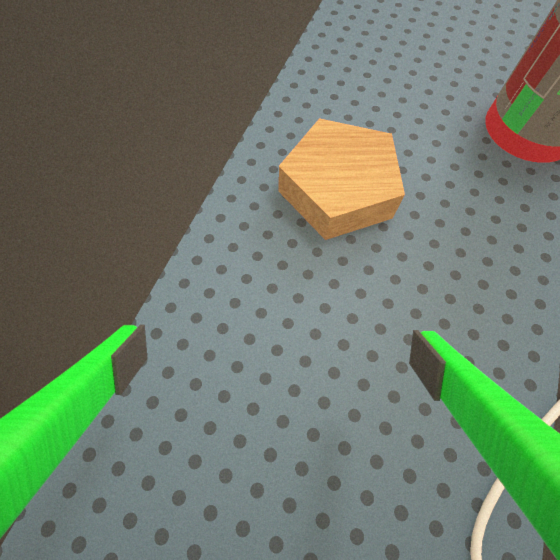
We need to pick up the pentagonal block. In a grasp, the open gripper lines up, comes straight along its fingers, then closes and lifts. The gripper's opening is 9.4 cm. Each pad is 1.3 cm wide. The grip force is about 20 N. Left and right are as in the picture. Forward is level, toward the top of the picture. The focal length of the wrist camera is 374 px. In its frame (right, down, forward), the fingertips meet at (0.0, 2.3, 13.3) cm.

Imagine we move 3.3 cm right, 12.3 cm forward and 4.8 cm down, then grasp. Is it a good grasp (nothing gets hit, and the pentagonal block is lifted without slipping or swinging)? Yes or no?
Yes

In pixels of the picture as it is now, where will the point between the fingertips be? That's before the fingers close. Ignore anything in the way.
(333, 165)

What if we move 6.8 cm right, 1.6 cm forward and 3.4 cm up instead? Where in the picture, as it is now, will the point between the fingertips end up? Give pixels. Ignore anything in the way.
(511, 260)

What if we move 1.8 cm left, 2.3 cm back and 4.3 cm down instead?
(235, 421)
